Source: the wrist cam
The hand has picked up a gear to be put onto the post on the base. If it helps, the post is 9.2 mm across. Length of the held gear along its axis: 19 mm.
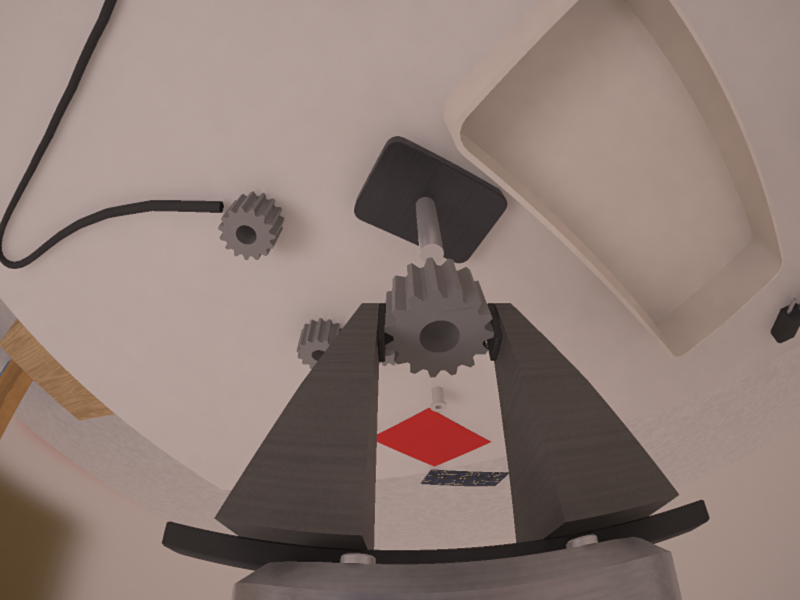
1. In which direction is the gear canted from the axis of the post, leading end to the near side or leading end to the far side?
Far side
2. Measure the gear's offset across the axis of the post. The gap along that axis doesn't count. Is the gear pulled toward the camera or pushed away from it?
pulled
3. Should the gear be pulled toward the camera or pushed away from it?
pushed
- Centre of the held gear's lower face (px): (434, 301)
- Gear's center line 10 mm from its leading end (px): (437, 319)
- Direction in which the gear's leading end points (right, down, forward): [-0.01, -0.53, 0.85]
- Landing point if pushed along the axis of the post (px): (428, 248)
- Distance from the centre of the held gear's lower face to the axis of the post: 2.7 mm
